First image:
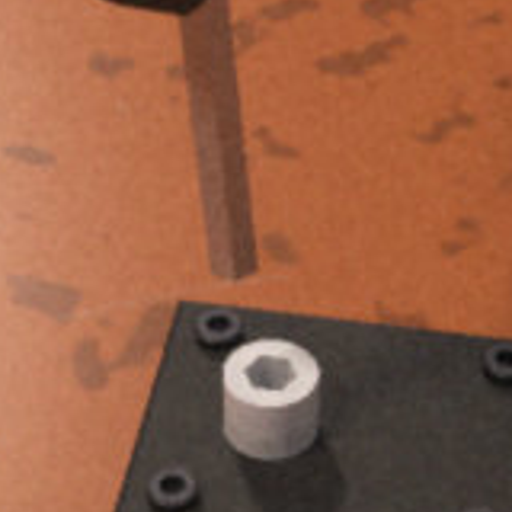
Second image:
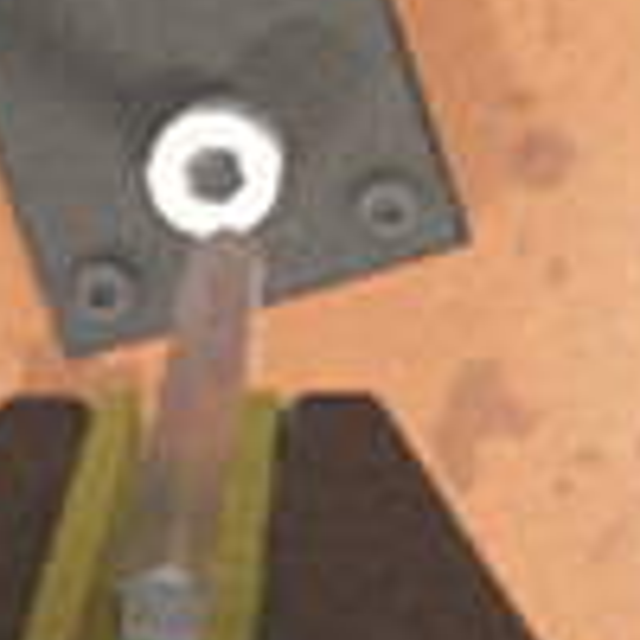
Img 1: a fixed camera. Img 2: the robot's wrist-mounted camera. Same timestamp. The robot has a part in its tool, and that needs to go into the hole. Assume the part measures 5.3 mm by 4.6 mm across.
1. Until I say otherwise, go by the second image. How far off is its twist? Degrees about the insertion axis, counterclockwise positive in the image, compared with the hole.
-16
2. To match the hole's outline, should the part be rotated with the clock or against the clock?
against
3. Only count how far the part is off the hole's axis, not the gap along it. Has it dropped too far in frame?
Yes
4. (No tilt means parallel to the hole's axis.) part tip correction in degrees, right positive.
2
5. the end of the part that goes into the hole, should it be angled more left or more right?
right
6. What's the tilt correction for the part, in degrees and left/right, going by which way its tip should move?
2° right
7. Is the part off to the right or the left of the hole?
It's off to the right.
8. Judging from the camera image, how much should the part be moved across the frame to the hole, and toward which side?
2.1 mm toward the left
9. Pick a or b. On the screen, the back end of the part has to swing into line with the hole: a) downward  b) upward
b
